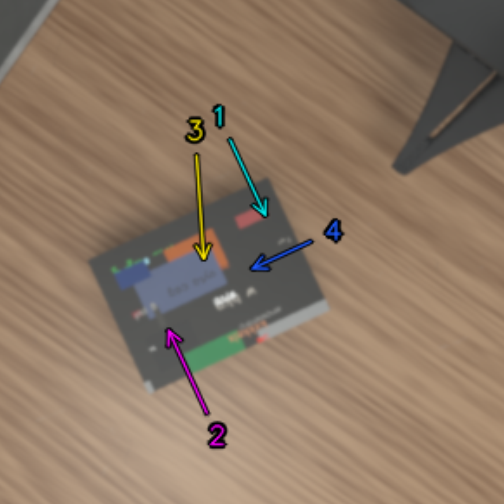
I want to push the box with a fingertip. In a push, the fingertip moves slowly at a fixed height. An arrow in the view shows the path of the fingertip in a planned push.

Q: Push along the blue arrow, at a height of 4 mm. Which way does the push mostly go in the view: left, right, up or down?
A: left

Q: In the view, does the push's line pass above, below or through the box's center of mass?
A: Through it

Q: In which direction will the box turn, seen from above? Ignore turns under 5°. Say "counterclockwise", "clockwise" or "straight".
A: straight
